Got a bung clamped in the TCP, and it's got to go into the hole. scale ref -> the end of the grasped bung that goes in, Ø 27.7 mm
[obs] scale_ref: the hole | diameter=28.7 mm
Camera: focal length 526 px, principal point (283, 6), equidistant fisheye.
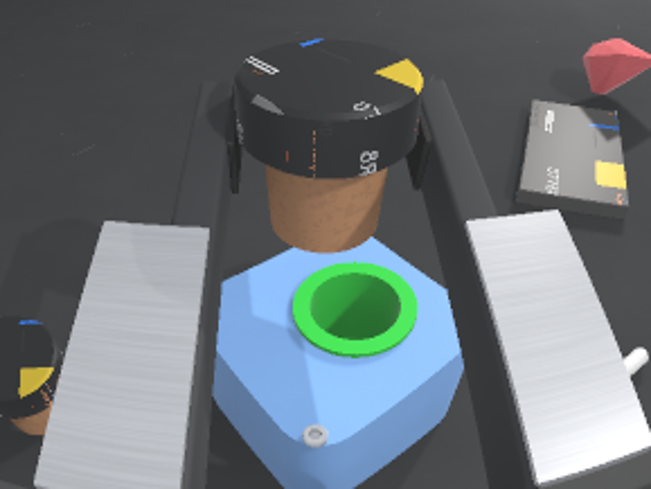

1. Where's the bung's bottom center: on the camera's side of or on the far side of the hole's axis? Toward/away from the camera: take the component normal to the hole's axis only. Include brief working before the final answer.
Bottom at (324, 217), hole at (355, 304)
Gap along the axis ≈ 49.5 mm
Pushed straight in, it lands at (321, 337)
Its miss has a component of 33.6 px towards the camera
Scale that way ≈ 2.46 px/mm
Offset = 33.6 / 2.46 = 13.7 mm
Answer: camera's side
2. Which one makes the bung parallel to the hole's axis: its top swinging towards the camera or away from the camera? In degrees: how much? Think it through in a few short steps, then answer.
If it were straight, the bung would be seen about 49° from end-on
It's seen about 50° from end-on
Its top leans 50 - 49 = 1° away from the camera, so its bottom points towards the camera
Answer: towards, 1°
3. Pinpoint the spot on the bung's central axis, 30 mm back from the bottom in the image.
(328, 108)
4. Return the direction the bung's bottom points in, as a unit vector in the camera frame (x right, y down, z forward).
[0.01, 0.96, 0.29]
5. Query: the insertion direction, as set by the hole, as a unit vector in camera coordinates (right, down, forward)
[0.03, 0.95, 0.31]
